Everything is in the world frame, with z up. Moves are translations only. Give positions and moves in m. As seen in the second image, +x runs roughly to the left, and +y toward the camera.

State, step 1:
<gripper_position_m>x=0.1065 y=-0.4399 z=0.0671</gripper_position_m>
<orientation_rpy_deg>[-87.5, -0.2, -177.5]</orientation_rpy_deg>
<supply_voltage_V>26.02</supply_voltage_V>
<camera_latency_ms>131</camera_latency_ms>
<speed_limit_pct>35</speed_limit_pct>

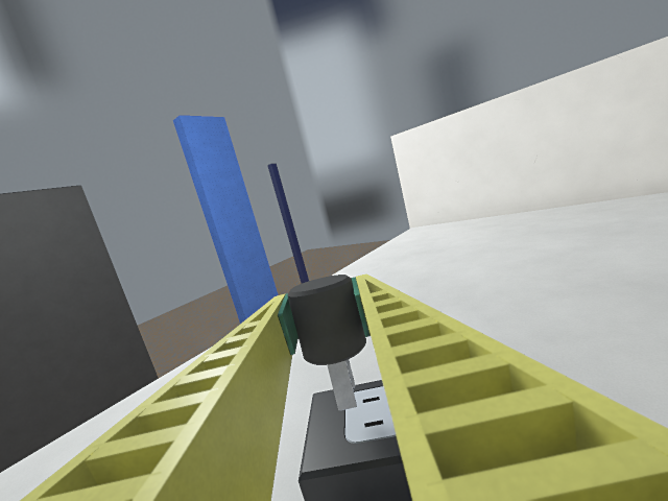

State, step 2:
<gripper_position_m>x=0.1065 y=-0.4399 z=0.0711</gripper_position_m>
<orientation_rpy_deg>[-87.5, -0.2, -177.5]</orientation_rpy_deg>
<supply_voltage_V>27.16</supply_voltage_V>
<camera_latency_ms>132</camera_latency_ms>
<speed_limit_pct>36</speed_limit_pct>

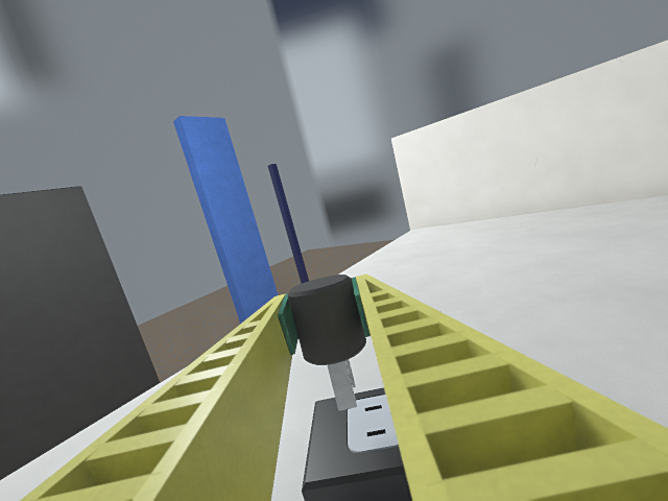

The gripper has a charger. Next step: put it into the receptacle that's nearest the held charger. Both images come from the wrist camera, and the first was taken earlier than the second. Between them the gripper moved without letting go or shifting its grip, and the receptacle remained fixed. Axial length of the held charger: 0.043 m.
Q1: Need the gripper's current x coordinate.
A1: 0.1065 m

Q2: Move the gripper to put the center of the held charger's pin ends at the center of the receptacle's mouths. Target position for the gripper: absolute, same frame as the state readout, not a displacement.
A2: x=0.0997 y=-0.4459 z=0.0552

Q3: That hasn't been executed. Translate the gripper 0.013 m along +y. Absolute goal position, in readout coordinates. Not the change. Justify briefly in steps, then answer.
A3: Now at x=0.1065 y=-0.4399 z=0.0711
Move by x=0.0000 y=0.0130 z=0.0000
x: 0.1065 + 0.0000 = 0.1065
y: -0.4399 + 0.0130 = -0.4269
z: 0.0711 + 0.0000 = 0.0711
Answer: x=0.1065 y=-0.4269 z=0.0711
